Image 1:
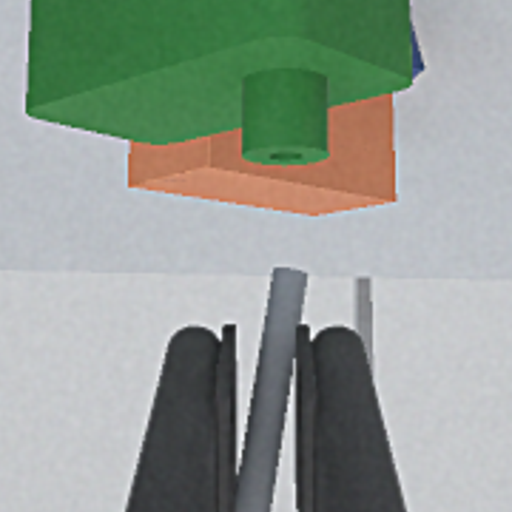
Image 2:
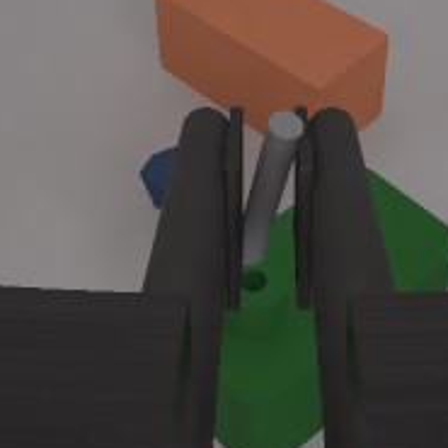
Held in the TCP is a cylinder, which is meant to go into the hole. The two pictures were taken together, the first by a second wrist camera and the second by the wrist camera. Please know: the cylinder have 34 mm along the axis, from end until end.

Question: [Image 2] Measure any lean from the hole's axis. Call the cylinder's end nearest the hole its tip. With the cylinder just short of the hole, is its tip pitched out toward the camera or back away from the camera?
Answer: Back away from the camera
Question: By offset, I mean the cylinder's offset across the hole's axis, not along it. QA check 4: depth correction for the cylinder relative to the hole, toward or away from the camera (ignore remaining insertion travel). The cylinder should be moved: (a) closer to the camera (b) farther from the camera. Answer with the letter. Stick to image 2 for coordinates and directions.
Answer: b
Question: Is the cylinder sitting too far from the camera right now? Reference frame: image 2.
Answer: No
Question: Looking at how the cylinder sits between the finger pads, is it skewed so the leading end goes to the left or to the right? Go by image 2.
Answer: left
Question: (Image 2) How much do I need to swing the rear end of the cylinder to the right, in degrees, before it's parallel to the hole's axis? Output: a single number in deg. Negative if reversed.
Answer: -10
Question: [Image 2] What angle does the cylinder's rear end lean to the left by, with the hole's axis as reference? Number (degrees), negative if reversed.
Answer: -10
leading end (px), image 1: (290, 272)
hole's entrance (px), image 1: (285, 156)
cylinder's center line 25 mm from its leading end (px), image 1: (259, 461)
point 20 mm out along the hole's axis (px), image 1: (286, 294)
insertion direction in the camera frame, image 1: [-0.01, -0.98, 0.21]
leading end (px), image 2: (248, 252)
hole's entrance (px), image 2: (253, 280)
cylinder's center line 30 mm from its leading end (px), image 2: (280, 143)
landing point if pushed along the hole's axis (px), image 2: (250, 312)
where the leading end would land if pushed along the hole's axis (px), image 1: (289, 144)
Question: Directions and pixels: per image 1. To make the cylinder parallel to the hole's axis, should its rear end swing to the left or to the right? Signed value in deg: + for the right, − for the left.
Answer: 10
